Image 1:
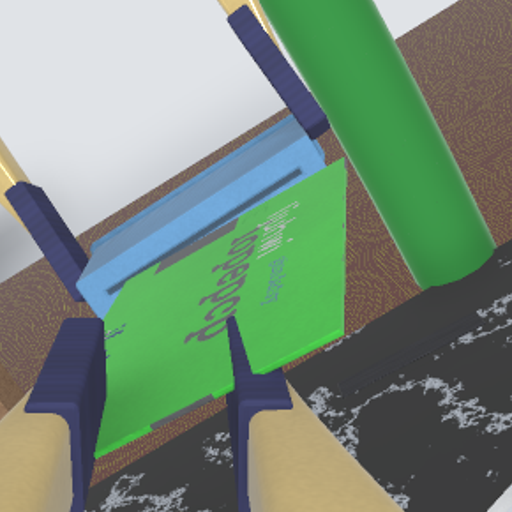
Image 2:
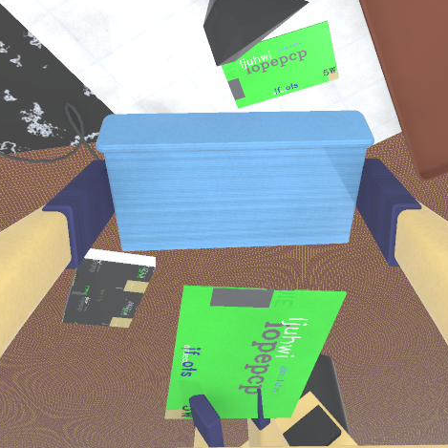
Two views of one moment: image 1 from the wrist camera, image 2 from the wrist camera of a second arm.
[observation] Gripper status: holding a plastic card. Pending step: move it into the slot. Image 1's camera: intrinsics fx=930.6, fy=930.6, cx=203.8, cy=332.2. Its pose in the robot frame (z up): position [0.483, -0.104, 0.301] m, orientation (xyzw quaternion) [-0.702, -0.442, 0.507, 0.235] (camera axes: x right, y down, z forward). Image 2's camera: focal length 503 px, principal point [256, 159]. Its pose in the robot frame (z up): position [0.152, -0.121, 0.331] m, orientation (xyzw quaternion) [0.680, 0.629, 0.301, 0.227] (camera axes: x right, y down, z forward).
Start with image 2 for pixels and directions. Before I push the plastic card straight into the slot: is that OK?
Not yet. Swing the plastic card's back end 9° right, pivoting on its tip. Shift the plastic card 10.3 mm left and 1.7 mm to the far side. Then guide it straight in.
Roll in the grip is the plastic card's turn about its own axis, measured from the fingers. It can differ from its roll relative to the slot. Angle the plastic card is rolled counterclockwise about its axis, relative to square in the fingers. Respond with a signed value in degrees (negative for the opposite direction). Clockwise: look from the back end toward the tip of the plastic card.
+32
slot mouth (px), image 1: [201, 234]
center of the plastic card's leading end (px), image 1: [231, 222]
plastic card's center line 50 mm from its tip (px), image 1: [196, 316]
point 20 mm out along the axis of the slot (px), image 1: [199, 254]
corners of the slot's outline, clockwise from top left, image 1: [108, 289], [296, 170], [299, 175], [112, 294]
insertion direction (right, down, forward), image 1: [0.02, -0.33, 0.95]
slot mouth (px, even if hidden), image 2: [236, 232]
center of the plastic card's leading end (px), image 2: [267, 289]
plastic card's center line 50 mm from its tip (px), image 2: [242, 372]
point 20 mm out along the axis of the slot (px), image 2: [236, 276]
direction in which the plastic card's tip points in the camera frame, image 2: [0.18, -0.79, -0.59]
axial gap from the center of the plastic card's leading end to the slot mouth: 23.5 mm
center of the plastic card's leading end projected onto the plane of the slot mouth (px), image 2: [270, 238]
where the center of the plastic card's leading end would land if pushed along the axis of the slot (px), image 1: [231, 201]
